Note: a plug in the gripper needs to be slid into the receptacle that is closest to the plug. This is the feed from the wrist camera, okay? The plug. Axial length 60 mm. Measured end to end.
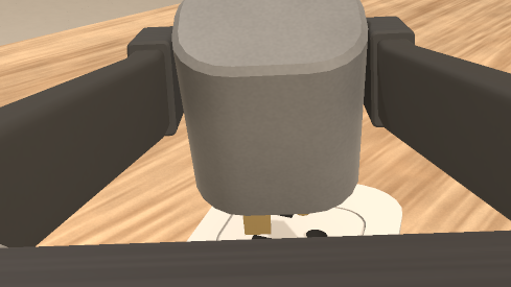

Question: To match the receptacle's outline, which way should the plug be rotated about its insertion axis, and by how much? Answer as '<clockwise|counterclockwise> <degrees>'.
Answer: clockwise 17.2
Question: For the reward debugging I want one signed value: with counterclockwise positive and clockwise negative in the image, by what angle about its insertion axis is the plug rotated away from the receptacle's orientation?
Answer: 17.2°
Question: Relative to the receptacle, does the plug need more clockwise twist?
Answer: Yes.
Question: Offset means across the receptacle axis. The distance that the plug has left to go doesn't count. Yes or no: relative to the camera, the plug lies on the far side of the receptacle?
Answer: Yes
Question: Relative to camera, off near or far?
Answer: Far
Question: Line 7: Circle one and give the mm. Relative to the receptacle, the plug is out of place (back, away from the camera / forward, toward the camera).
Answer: Back, away from the camera, 0.9 mm
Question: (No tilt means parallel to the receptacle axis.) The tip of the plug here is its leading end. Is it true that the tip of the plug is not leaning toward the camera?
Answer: Yes
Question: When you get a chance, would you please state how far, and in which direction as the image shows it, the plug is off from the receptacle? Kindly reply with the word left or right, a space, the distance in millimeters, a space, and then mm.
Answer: left 3.9 mm
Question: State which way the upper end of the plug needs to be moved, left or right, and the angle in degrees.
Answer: Right, 3.9 degrees
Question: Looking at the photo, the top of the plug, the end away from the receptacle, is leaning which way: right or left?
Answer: left
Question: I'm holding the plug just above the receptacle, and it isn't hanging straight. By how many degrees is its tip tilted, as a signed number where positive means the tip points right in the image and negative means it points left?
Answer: 3.9°
